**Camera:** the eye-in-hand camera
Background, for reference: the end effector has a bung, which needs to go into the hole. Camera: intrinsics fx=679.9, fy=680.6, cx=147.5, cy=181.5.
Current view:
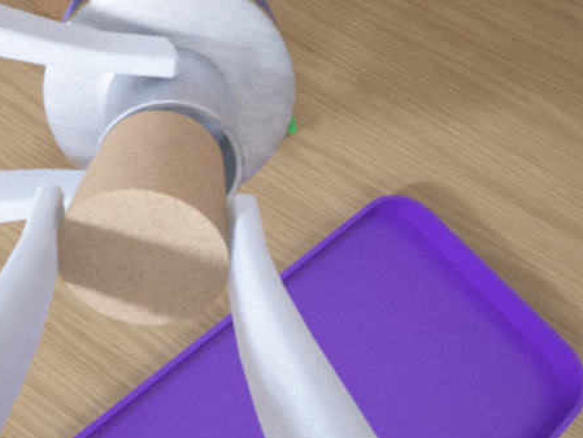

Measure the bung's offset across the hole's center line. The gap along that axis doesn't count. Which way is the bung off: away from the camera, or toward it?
toward
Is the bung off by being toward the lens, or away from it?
Toward the lens, 3.7 mm.
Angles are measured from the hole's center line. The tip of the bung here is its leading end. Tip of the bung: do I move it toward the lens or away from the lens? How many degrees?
Away from the lens, 3°
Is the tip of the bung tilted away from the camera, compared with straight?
No
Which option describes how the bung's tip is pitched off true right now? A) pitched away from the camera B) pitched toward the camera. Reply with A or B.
B
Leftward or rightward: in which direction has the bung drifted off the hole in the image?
Leftward
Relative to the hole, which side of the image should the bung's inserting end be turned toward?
Left
